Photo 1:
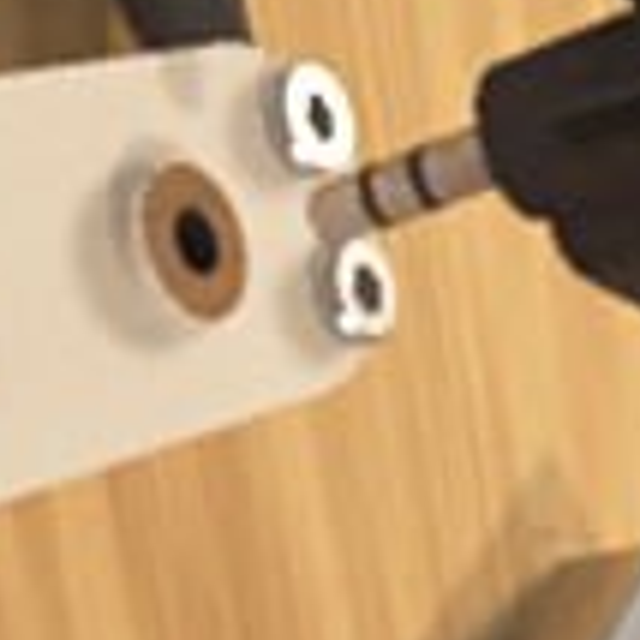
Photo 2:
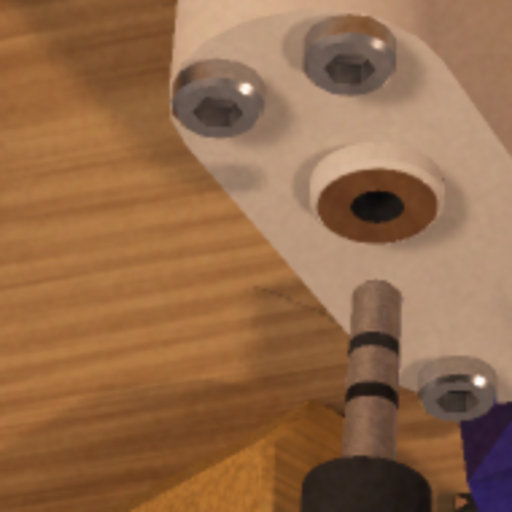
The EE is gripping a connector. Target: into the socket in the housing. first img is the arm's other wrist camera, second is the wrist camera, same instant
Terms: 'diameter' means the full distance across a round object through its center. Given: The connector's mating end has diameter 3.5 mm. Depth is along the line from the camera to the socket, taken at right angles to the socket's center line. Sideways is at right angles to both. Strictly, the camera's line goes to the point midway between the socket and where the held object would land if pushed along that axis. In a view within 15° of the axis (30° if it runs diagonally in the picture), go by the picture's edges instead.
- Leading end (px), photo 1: [319, 219]
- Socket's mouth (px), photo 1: [196, 242]
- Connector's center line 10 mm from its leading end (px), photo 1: [460, 165]
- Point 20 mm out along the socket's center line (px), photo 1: [472, 159]
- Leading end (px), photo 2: [377, 289]
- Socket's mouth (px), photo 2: [377, 206]
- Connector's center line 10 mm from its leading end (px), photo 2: [370, 429]
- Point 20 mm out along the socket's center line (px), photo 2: [382, 477]
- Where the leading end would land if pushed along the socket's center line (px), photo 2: [375, 191]
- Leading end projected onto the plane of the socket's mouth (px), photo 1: [217, 249]

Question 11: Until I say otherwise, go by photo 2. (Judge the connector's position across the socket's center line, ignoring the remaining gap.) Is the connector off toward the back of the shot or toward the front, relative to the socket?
Toward the front

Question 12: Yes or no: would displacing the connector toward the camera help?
No

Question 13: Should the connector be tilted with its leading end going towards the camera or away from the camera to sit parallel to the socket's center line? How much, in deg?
0 deg

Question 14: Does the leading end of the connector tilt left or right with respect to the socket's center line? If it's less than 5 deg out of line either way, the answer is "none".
none

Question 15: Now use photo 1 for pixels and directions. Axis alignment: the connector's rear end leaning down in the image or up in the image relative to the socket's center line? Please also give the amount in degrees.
3 deg up

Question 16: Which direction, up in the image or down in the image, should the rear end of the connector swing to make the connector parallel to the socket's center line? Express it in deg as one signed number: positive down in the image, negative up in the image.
3

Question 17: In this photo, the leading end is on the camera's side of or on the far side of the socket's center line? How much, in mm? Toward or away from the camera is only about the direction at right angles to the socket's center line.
2 mm to the far side

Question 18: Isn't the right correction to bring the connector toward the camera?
Yes
